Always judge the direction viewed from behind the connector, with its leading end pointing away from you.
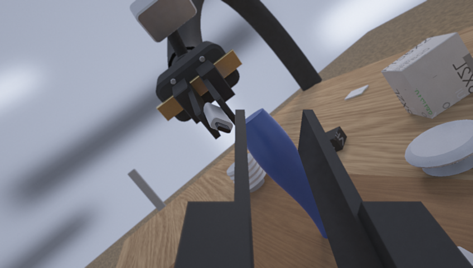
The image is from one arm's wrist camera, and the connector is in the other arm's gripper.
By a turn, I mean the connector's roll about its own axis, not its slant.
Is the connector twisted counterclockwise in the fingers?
No
